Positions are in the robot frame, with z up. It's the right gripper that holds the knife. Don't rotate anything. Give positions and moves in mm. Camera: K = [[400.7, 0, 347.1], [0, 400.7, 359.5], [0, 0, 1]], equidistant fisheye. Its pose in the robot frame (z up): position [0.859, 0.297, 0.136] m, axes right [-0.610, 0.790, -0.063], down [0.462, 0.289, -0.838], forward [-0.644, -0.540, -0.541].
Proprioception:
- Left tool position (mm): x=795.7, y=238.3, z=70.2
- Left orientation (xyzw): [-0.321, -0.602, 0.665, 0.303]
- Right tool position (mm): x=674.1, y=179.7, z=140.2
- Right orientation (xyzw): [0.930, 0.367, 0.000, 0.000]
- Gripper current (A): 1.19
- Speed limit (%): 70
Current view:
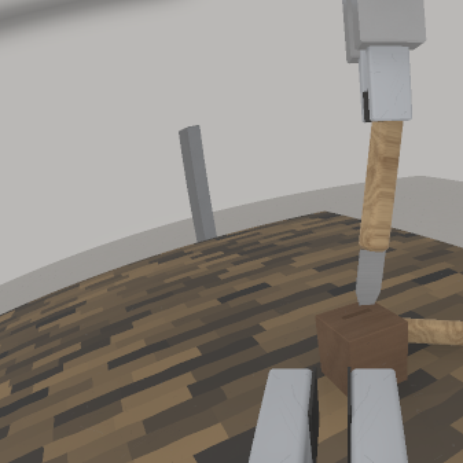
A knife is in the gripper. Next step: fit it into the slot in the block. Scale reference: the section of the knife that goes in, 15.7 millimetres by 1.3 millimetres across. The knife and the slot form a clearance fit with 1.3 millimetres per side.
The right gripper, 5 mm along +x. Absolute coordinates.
x=679.1, y=179.7, z=140.2
